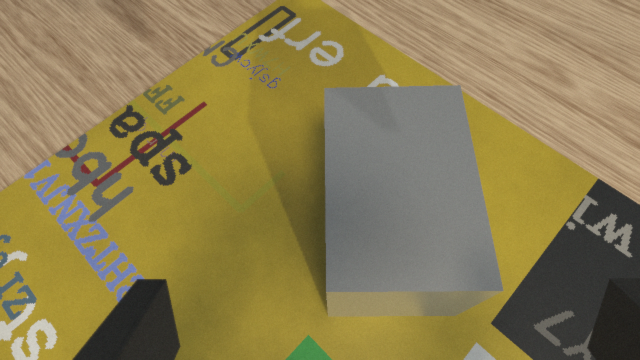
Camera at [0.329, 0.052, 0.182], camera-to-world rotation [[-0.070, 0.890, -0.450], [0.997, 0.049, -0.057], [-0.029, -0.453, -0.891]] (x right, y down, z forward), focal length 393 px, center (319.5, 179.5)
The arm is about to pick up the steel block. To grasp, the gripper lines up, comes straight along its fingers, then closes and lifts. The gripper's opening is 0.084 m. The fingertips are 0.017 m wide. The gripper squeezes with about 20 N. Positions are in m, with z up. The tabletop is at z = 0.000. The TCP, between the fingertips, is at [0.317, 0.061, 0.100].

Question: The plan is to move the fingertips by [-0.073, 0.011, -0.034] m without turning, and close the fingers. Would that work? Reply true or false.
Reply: false

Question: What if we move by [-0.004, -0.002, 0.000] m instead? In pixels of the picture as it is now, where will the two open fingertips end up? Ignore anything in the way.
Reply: [170, 291] and [583, 291]

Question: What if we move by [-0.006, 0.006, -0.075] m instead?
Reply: [265, 326] and [490, 327]

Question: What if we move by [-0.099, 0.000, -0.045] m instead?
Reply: [269, 82] and [471, 79]
